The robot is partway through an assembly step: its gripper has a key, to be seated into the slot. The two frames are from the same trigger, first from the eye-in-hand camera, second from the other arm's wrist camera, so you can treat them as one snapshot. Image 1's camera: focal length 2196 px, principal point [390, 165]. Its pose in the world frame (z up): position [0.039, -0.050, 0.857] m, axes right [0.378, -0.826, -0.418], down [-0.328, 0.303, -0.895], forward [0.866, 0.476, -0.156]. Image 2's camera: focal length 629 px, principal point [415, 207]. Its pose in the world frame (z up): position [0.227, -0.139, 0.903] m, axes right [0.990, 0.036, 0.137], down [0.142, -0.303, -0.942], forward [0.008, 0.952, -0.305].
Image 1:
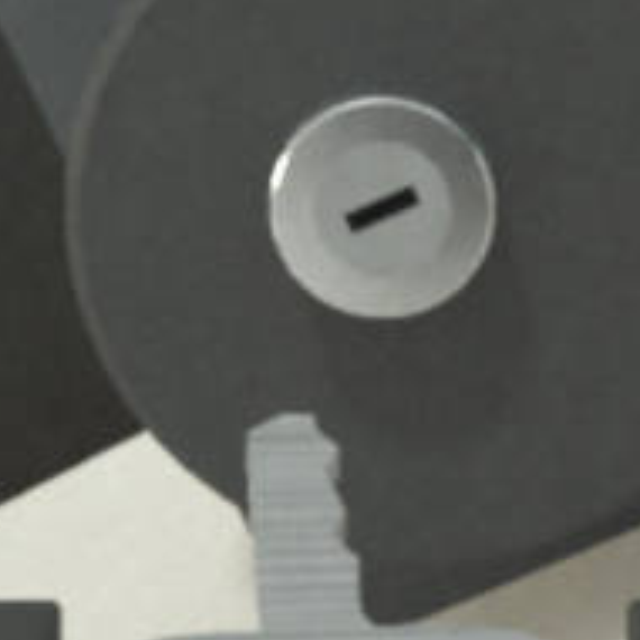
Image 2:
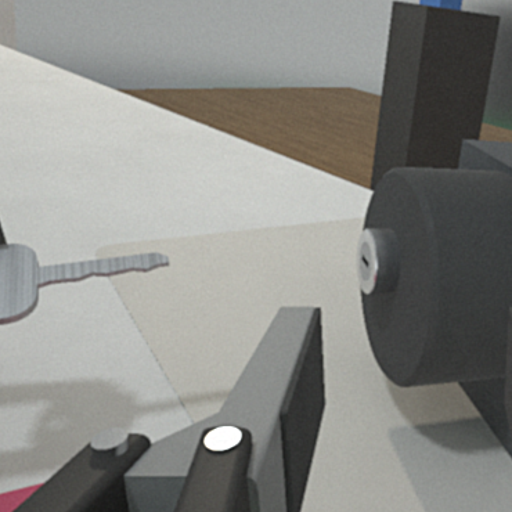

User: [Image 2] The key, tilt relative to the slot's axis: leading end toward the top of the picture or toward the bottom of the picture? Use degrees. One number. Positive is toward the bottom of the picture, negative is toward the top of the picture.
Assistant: -7
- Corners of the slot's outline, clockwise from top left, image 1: [342, 215], [412, 184], [421, 203], [352, 234]
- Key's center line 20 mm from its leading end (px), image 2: [93, 271]

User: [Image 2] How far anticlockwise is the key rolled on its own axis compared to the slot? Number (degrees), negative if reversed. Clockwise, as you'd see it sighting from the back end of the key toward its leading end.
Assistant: -25
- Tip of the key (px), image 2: [168, 261]

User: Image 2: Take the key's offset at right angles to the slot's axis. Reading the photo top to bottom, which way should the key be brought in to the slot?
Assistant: Toward the bottom
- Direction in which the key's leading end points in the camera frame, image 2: [0.90, -0.10, 0.42]

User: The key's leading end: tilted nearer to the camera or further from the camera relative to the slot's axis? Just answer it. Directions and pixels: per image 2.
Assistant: Further

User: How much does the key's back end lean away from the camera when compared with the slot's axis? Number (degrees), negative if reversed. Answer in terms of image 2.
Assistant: -2
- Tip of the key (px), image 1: [297, 427]
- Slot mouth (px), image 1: [382, 209]
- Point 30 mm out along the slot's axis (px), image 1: [370, 286]
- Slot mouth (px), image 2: [365, 261]
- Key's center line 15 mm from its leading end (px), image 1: [308, 514]
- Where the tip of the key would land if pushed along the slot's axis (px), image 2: [361, 257]
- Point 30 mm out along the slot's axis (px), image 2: [272, 263]
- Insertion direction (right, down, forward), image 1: [0.03, -0.18, 0.98]
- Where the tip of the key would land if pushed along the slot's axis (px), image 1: [341, 235]

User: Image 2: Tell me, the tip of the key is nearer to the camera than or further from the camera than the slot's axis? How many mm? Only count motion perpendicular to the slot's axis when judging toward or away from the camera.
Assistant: 4.4 mm further

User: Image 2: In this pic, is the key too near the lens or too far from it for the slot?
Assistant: Too far
